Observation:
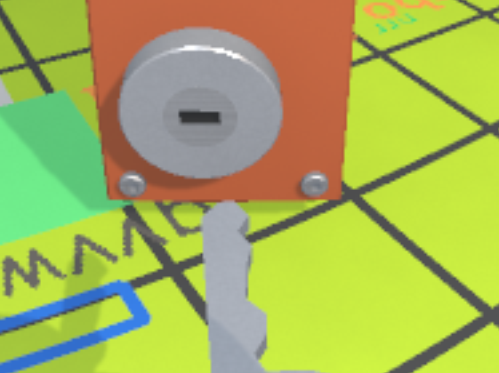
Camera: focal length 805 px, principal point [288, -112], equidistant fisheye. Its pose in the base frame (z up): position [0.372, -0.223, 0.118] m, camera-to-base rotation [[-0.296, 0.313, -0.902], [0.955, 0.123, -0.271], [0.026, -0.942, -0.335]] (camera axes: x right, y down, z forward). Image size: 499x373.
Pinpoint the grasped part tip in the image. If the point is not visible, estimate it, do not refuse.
[226, 208]

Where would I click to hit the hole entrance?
[200, 117]

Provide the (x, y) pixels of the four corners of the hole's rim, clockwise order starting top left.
[179, 110], [220, 111], [220, 124], [179, 124]

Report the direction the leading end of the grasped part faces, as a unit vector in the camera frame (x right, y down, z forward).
[-0.12, -0.33, 0.93]

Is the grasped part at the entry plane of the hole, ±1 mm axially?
no

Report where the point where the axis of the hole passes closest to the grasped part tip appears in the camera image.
[193, 246]

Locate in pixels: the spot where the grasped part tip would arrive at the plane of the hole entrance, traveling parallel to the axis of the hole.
[226, 81]

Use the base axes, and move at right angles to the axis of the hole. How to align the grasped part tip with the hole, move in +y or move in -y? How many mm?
-y, 4.4 mm

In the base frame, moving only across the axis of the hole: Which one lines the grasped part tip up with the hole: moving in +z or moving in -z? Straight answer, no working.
-z

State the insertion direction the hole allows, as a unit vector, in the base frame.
[-0.94, -0.35, 0.00]

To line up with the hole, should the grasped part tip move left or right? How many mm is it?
left, 4.3 mm

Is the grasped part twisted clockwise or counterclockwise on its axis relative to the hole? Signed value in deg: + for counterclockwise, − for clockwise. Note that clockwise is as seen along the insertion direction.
1

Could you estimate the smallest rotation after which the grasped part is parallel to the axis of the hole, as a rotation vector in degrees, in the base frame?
[0, 0, -4]

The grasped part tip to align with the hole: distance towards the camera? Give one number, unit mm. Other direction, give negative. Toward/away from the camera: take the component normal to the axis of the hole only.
-7.6

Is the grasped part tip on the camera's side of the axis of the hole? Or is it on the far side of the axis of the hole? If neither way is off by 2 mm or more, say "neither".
camera's side
